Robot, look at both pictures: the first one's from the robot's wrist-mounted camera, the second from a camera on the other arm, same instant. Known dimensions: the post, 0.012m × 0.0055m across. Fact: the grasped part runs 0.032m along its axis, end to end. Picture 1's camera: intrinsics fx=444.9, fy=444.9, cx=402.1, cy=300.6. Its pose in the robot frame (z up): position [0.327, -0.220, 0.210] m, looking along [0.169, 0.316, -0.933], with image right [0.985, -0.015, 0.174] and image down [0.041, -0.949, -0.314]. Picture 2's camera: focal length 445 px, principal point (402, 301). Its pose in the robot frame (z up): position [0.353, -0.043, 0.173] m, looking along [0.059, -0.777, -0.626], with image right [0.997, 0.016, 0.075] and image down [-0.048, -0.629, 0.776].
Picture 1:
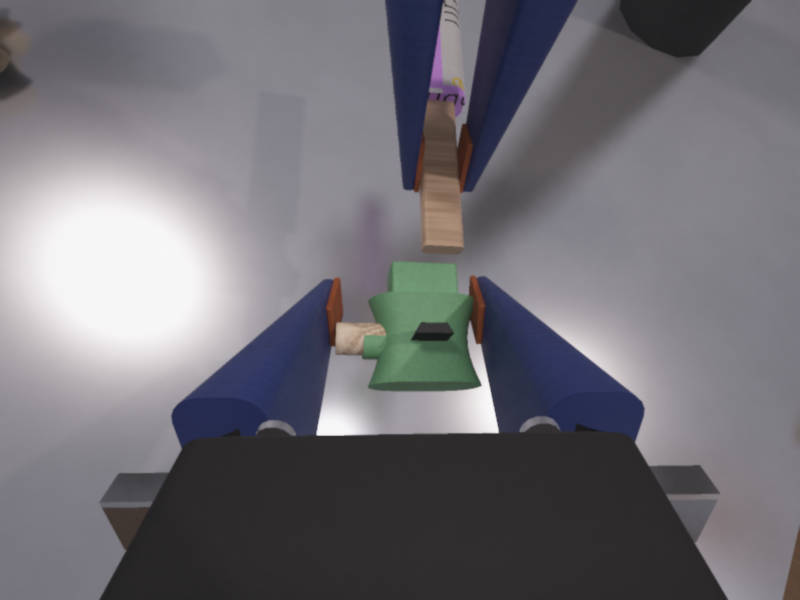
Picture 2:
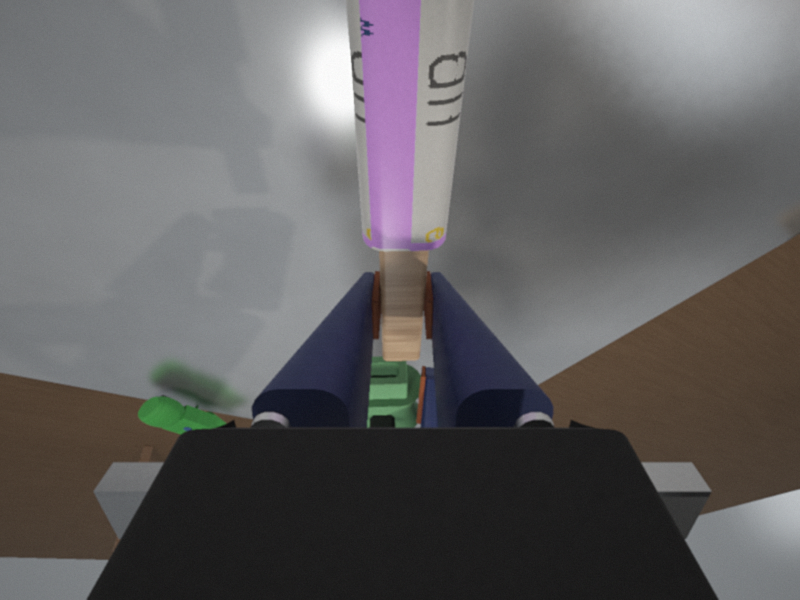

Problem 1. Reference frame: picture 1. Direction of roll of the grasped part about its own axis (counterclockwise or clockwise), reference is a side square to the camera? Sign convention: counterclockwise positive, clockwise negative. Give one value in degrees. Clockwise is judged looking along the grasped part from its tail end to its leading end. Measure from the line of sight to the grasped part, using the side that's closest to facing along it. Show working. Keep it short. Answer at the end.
Across its leading end, its midline runs from (389, 269) to (451, 271)
Square to the camera, that would run from (389, 271) to (452, 269)
So it's rolled about 11° clockwise
So: -11

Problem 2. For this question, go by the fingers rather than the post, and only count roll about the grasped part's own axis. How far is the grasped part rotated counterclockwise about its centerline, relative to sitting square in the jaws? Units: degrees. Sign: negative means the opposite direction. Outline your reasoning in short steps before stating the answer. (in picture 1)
Across its leading end, its midline runs from (389, 269) to (451, 271)
Square in the fingers, that would run from (389, 270) to (452, 269)
So it's rolled about 9° clockwise
So: -9

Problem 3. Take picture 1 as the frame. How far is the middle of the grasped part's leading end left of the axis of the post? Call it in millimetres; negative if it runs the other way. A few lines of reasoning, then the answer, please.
Leading end at (421, 270), post at (442, 249)
Gap along the axis ≈ 7.4 mm
Pushed straight on, it lands at (420, 246)
Its miss has a component of 22.2 px left
Scale that way ≈ 3.49 px/mm
Offset = 22.2 / 3.49 = 6.4 mm
So: 6.4

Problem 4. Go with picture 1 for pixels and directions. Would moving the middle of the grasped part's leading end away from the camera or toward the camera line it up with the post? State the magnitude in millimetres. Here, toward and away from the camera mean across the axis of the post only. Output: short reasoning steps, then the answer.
Picture 1: leading end at (421, 270), post at (442, 249)
Picture 2: leading end at (380, 370), post at (401, 353)
Let g be the gap along the axis, d the offset away from picture 1's camera, and s the offset to the right in picture 1
s ≈ -6.4 mm
In picture 1 it looks 5.3 mm out along the axis: 0.91 g + 0.42 d + 0.01 s = 5.3
In picture 2 it looks 5.7 mm out along the axis: 0.54 g - 0.83 d + 0.13 s = 5.7
Solving: g = 7.3 mm, d = -3.1 mm
So: 3.1 mm away

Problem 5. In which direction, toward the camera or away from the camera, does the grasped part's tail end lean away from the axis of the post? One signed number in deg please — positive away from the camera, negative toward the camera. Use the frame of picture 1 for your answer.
0

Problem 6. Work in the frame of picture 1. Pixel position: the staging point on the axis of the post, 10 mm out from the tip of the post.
(444, 282)

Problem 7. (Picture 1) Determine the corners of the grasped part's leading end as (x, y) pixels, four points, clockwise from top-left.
(391, 260), (456, 263), (447, 278), (387, 276)

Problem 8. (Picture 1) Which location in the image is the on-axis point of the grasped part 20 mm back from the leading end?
(423, 340)

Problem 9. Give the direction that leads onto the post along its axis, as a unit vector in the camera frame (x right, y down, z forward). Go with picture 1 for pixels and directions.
[-0.02, -0.95, 0.32]

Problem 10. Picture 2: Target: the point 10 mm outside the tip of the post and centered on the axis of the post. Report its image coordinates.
(400, 369)

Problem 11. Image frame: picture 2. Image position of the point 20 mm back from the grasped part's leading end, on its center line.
(382, 398)

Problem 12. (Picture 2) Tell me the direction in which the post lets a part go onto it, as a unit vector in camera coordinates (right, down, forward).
[0.02, -0.63, -0.77]

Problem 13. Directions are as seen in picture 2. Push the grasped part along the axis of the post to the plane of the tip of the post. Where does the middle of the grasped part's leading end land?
(380, 358)
